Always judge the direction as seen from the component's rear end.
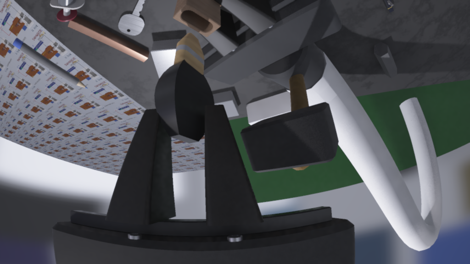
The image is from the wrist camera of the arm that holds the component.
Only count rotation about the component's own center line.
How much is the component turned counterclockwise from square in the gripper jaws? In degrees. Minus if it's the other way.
29

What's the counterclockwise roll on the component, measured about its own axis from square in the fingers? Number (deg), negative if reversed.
29
